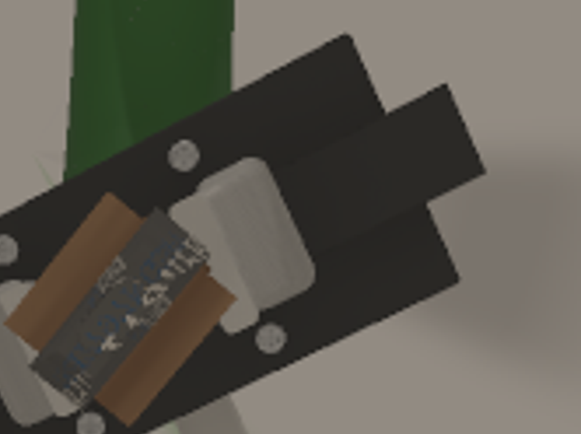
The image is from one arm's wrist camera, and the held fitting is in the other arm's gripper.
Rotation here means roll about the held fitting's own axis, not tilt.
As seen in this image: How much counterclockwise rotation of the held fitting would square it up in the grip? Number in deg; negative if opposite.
-24
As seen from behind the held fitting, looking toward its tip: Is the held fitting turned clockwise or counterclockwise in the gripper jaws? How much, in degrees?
clockwise, 24°
